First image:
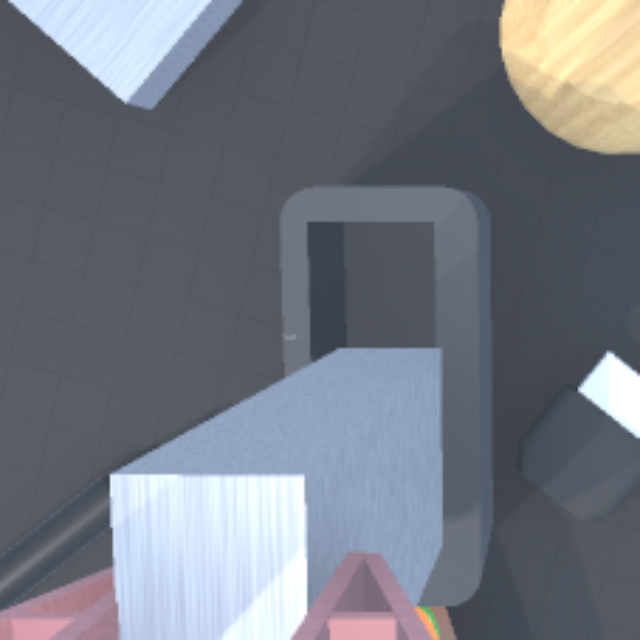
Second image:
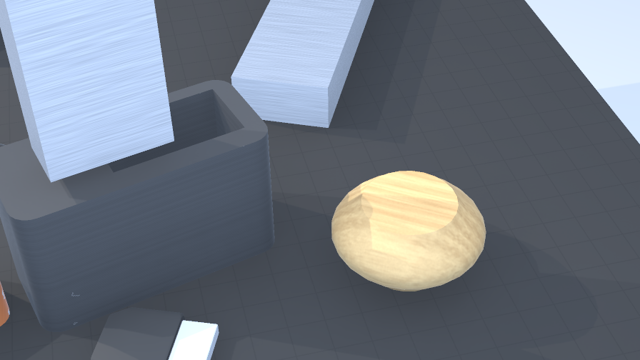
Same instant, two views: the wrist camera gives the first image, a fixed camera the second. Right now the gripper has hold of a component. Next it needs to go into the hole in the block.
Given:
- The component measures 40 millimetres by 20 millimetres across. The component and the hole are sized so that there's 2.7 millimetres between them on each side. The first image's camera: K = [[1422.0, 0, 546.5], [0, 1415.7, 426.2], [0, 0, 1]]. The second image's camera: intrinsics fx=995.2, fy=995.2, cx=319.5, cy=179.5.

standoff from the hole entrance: 5.1 mm
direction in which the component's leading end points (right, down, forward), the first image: [0.03, -0.15, 0.99]
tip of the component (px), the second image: (103, 144)
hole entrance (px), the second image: (165, 128)
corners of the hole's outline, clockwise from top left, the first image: (307, 221), (434, 221), (437, 445), (313, 445)
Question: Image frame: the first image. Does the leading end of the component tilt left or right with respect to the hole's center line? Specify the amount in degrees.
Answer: 1° right
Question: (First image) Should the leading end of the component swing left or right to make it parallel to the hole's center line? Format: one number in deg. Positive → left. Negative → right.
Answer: 1
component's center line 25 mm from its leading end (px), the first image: (374, 469)
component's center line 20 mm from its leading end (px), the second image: (92, 91)
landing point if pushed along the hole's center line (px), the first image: (395, 442)
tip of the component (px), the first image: (392, 446)
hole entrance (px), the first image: (373, 334)
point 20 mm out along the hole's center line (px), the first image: (358, 344)
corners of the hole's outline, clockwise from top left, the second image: (86, 129), (212, 89), (244, 127), (113, 172)
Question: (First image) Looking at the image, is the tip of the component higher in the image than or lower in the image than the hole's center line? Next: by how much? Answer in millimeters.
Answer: 22.2 mm lower
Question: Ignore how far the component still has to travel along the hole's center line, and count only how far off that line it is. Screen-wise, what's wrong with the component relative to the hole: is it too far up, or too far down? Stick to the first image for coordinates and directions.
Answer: It's too far down on the screen.
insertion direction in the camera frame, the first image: [0.01, -0.15, 0.99]
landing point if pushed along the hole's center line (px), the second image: (105, 156)
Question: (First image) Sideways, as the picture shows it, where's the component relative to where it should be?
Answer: Too far right
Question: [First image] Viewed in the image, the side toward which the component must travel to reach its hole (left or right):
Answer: Left
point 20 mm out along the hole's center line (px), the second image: (158, 78)
